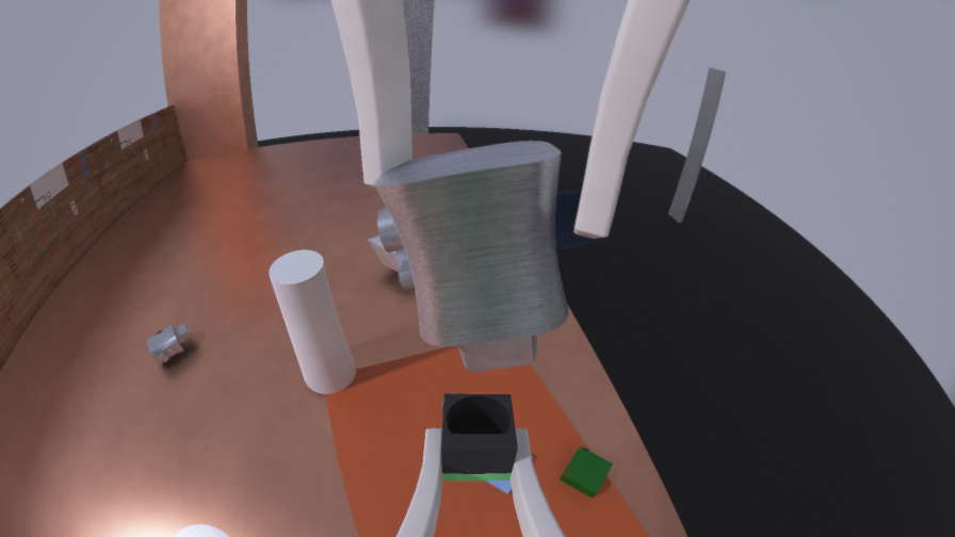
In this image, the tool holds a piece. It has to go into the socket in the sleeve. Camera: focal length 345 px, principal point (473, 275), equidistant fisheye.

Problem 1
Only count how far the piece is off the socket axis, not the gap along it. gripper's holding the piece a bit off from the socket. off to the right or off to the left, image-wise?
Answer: to the right
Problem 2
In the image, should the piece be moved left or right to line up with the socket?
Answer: Left
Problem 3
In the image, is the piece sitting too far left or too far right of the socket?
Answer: Right
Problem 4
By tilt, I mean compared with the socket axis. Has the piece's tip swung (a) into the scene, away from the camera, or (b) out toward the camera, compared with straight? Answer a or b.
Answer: a
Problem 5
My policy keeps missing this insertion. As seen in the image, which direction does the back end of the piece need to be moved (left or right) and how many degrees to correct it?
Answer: Right, 11 degrees
